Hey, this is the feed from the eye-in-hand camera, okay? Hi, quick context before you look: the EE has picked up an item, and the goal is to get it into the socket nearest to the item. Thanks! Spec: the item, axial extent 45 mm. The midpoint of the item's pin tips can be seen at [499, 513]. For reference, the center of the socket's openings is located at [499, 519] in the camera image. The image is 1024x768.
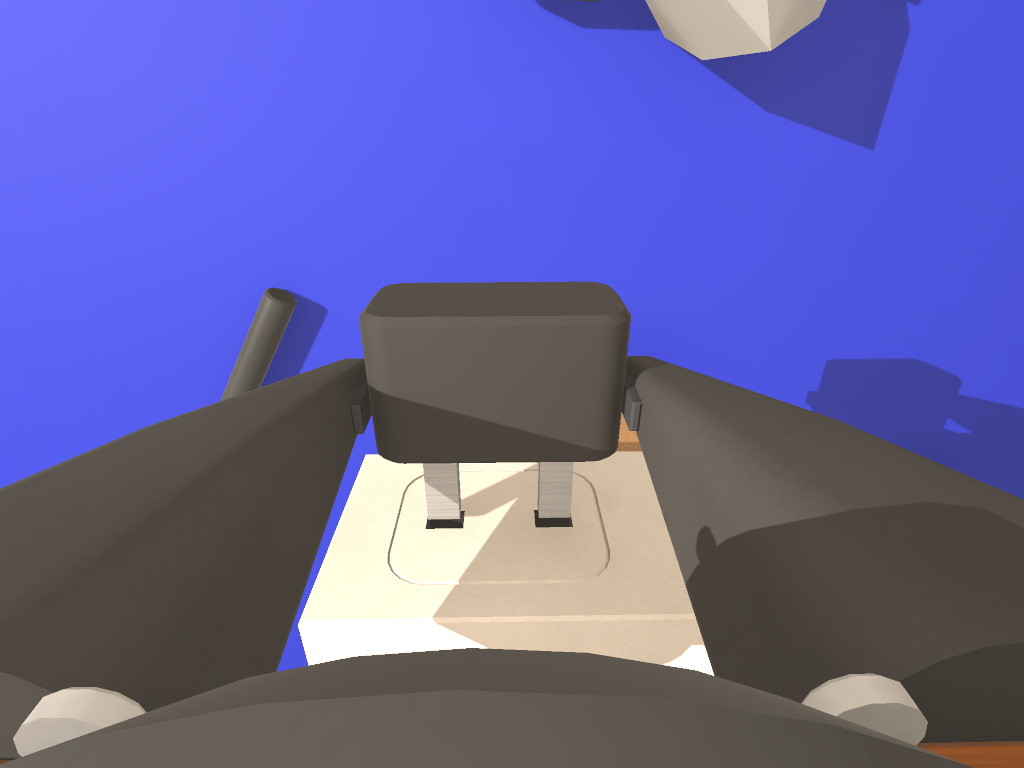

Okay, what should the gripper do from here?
It's lined up and straight, so slide it straight in.

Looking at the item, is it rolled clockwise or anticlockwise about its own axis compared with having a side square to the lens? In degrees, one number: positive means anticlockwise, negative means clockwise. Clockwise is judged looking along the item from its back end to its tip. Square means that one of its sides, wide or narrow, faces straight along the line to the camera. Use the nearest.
-1
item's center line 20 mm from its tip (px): [498, 429]
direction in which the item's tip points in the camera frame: [0.00, 0.89, 0.45]
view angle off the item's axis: 50°
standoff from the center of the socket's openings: 1.7 mm
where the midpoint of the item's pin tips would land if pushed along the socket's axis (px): [499, 520]
